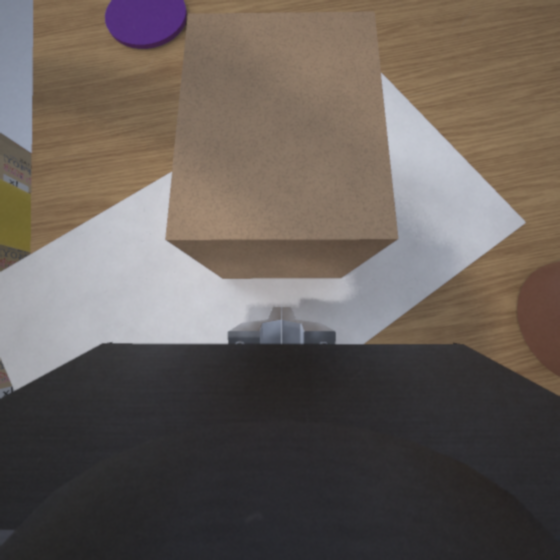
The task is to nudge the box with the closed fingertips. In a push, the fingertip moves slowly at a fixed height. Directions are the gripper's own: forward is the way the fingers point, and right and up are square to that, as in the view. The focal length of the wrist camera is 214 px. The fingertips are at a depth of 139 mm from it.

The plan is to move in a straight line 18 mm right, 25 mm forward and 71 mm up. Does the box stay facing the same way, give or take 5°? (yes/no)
no
